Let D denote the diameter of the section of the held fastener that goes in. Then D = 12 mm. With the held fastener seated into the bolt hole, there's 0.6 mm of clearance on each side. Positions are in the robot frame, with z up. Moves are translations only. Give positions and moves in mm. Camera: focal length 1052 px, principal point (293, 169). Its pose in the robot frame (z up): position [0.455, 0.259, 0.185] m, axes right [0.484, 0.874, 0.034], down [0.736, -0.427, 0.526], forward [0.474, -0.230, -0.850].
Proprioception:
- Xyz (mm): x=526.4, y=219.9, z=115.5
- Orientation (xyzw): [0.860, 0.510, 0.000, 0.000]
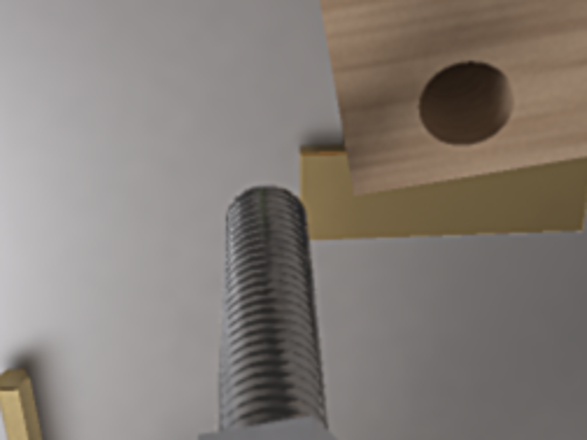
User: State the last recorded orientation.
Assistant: [0.860, 0.510, 0.000, 0.000]

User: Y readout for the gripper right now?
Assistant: 219.9 mm
